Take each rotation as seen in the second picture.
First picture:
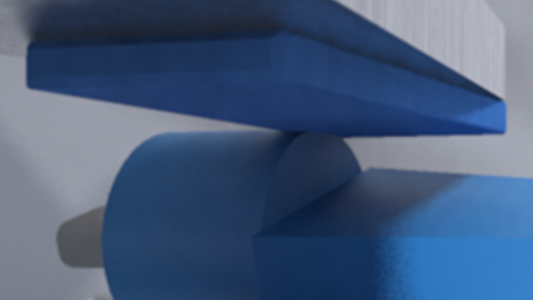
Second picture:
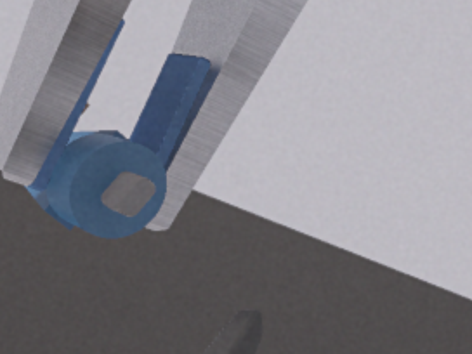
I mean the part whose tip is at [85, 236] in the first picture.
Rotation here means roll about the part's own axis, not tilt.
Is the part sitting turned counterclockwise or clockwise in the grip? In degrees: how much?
clockwise, 17.9°
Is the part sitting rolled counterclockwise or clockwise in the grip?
clockwise
